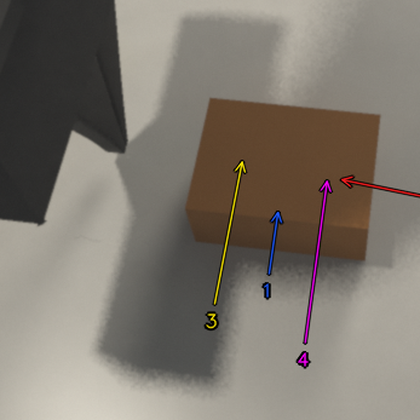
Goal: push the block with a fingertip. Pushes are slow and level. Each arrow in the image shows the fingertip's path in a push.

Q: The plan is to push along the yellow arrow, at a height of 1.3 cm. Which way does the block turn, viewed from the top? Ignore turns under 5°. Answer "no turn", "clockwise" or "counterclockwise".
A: clockwise
